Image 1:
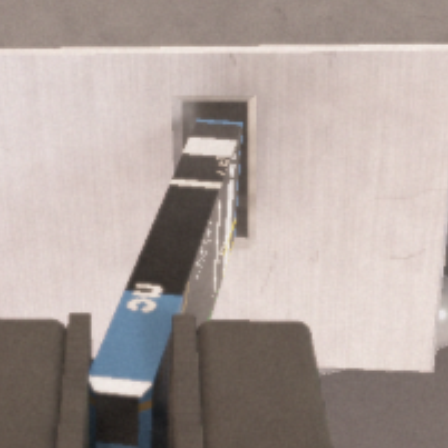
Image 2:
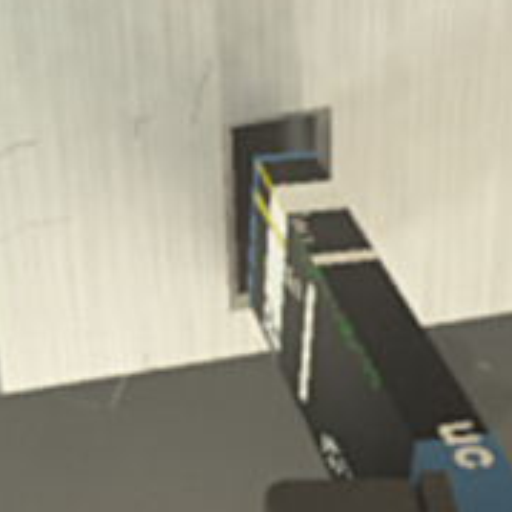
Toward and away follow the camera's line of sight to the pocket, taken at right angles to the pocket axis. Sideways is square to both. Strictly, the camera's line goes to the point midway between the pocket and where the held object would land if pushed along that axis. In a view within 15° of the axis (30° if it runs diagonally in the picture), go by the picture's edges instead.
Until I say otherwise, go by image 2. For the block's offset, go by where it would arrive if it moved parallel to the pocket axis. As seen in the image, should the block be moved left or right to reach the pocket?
Right

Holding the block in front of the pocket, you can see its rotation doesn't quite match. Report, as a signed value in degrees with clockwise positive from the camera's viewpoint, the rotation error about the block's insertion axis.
+4 degrees

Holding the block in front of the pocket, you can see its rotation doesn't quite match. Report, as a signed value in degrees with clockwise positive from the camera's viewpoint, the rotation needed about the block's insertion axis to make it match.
-4 degrees
